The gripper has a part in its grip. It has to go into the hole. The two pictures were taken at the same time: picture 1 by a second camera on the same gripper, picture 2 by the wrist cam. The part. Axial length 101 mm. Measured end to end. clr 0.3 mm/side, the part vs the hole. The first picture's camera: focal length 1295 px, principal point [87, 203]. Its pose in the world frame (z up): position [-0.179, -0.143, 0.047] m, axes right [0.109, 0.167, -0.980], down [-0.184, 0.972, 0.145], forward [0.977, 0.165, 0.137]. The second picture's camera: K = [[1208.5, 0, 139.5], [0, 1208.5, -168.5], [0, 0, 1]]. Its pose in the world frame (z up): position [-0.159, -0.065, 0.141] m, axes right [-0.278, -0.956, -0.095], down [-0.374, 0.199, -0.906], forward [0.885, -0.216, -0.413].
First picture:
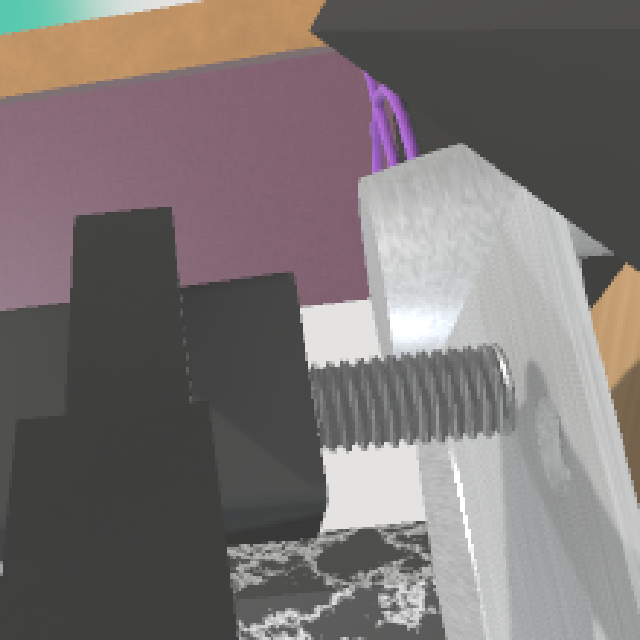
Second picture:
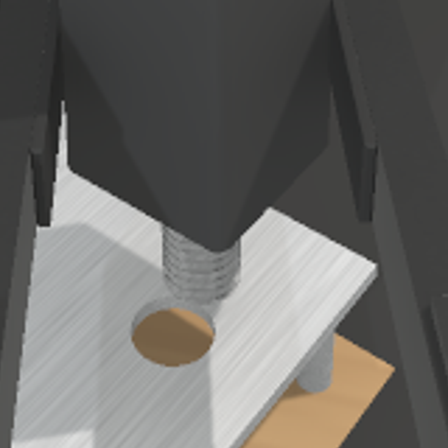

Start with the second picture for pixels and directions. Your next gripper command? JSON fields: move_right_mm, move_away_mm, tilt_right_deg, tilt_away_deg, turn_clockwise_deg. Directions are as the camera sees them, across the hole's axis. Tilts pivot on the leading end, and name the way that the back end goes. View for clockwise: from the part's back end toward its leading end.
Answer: {"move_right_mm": -3.8, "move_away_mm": -5.4, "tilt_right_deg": 0, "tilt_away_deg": 0, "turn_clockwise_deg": 0}
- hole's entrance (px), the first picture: [552, 447]
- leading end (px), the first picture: [504, 389]
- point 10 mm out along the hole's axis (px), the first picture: [453, 457]
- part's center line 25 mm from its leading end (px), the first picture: [263, 414]
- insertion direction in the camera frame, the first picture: [0.99, -0.11, -0.06]
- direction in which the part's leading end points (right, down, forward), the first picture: [0.99, -0.12, -0.07]
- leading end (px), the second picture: [201, 276]
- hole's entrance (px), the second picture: [172, 330]
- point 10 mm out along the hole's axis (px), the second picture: [171, 273]
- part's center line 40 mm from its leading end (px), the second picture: [196, 20]
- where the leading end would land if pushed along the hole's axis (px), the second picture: [202, 295]
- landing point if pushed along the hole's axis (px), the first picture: [537, 385]
